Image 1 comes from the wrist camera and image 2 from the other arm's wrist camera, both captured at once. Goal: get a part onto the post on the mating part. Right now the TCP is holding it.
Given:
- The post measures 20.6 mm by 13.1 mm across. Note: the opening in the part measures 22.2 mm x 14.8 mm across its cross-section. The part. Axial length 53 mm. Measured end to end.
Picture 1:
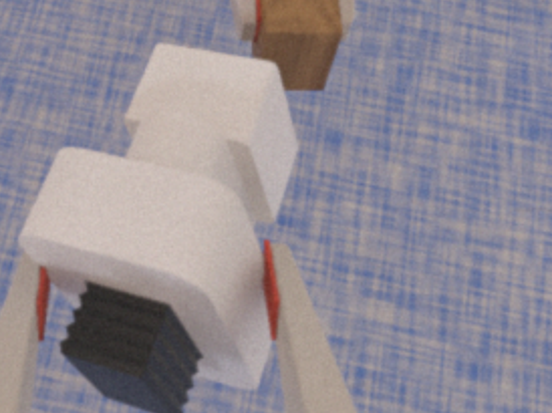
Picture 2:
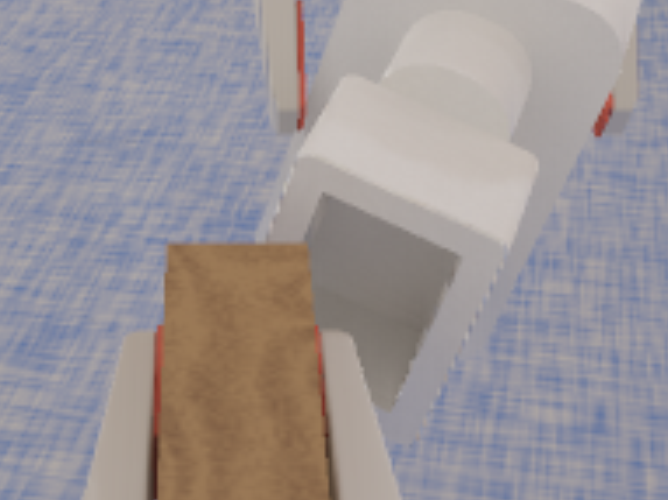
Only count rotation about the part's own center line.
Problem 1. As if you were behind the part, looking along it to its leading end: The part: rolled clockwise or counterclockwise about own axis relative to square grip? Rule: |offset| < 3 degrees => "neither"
counterclockwise

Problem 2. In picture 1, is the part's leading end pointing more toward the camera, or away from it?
away

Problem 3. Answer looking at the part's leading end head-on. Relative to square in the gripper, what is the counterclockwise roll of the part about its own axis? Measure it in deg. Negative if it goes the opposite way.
-15.9

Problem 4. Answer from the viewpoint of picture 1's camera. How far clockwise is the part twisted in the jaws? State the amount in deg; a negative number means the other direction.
-15.9

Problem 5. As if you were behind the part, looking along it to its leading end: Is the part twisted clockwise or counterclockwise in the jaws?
counterclockwise
